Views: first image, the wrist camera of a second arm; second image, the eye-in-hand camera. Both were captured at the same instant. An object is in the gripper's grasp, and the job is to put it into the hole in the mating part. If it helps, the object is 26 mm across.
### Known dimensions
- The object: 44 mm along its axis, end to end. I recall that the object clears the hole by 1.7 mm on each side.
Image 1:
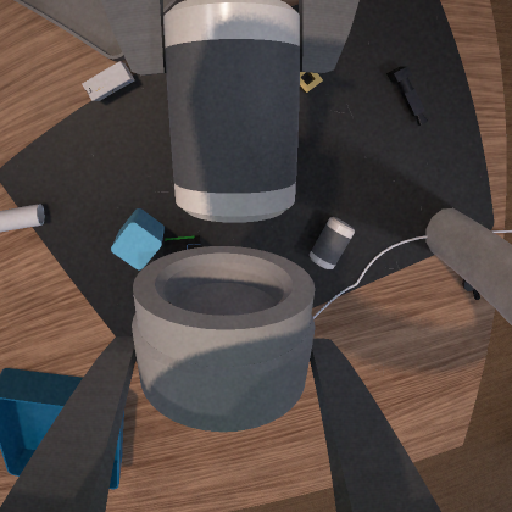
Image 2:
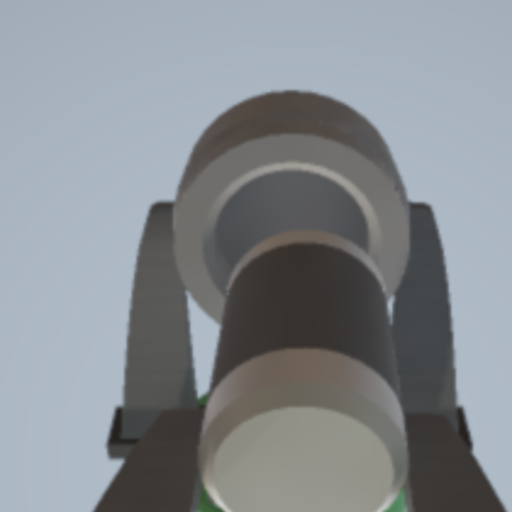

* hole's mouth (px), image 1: [223, 279]
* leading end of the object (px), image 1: [235, 205]
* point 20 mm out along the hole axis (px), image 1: [224, 199]
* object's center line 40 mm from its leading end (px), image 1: [231, 24]
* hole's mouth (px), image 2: [291, 246]
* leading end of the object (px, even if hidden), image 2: [306, 295]
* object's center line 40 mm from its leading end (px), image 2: [303, 455]
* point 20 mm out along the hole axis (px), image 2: [292, 296]
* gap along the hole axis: 18.7 mm
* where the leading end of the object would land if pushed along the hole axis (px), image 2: [304, 248]
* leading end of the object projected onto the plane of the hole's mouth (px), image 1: [233, 280]
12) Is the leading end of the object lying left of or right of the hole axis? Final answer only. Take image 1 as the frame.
right
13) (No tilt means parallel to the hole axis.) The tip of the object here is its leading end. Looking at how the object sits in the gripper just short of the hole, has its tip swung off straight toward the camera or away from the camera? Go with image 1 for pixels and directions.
Its tip has swung 2° away from the camera.
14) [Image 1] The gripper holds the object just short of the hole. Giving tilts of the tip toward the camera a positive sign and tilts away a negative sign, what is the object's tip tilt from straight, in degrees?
-2°
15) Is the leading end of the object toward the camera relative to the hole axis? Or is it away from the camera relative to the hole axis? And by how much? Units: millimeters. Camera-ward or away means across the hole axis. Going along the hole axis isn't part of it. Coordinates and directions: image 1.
toward, 0.3 mm
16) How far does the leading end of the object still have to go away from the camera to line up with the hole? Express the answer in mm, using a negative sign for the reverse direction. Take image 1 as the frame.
0.3
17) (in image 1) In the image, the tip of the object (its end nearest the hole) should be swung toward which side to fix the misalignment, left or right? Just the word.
left
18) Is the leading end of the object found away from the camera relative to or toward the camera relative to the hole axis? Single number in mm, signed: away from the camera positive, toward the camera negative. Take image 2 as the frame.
0.5
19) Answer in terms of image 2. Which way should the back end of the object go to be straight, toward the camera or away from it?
Toward the camera, by 2°.
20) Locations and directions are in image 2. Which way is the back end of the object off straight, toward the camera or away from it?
Away from the camera, by 2°.
